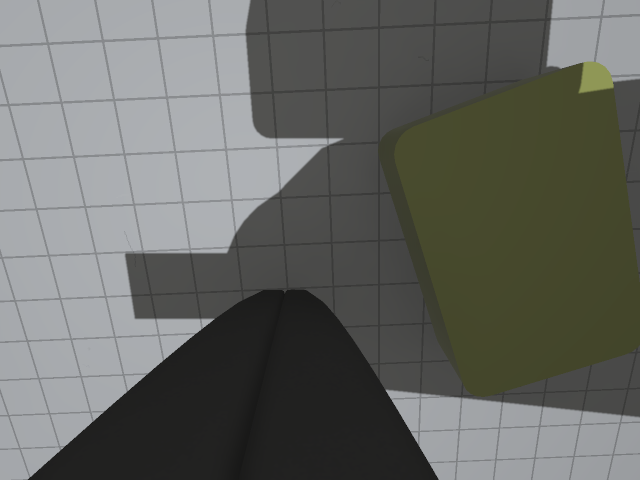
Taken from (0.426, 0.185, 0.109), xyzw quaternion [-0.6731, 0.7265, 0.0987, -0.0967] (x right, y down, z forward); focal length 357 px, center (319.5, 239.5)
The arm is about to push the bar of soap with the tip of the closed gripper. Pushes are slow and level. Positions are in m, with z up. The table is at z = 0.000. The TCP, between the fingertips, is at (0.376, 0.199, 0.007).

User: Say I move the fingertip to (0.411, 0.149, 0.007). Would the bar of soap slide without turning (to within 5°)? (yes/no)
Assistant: no

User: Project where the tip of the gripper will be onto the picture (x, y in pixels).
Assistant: (448, 184)

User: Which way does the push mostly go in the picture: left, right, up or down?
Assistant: right

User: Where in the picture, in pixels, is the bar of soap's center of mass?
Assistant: (506, 238)

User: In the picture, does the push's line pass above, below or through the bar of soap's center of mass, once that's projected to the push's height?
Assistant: Above it

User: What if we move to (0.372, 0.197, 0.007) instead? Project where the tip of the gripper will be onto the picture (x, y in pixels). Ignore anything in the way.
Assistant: (292, 317)

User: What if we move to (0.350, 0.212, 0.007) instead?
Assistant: (256, 378)
